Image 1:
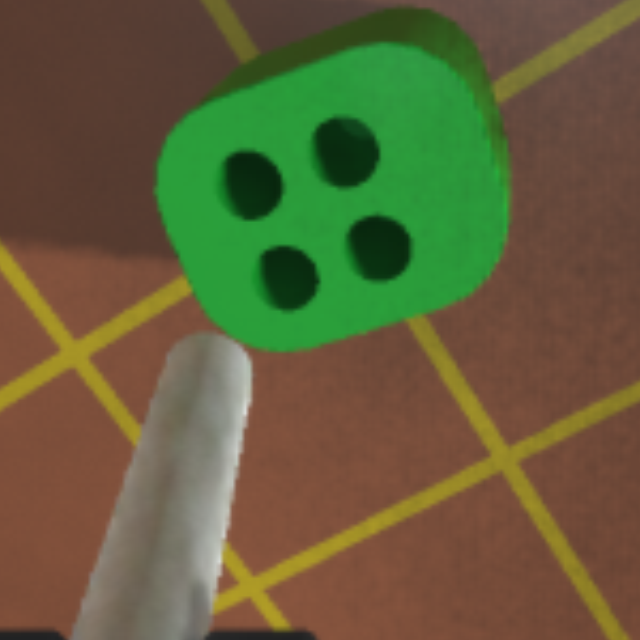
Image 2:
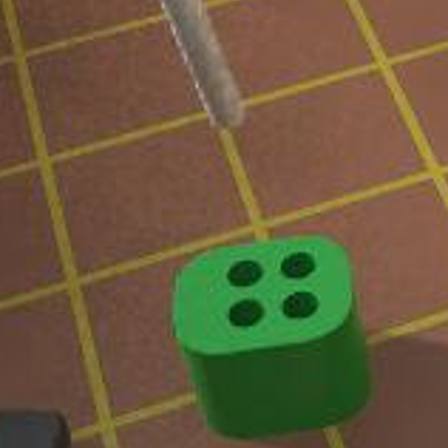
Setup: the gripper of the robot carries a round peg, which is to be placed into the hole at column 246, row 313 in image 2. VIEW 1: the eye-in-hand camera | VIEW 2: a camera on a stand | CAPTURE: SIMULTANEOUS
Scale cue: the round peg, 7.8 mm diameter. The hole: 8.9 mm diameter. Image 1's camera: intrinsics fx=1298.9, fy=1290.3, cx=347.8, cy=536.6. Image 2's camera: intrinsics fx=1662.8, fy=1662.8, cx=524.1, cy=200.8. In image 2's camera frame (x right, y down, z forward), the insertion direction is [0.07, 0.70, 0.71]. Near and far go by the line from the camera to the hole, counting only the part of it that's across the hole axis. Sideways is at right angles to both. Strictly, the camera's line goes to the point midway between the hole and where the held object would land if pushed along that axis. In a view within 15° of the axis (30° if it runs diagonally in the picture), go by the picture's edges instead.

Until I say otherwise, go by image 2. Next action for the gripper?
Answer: Tilt the round peg's rear end 5.8 degrees to the right and 2.7 degrees nearer to the camera, pivoting on its tip. Move the round peg 7.9 mm to the left and 2.8 mm nearer to the camera. Then guide it straight in.
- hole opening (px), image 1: (343, 152)
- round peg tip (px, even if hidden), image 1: (209, 370)
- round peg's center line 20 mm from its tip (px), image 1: (184, 468)
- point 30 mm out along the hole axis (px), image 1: (310, 218)
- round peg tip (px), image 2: (229, 119)
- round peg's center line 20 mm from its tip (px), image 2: (200, 48)
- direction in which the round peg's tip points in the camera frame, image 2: [0.18, 0.70, 0.69]
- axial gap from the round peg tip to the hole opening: 56.9 mm
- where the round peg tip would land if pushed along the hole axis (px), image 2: (276, 295)
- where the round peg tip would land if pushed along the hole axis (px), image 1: (301, 203)
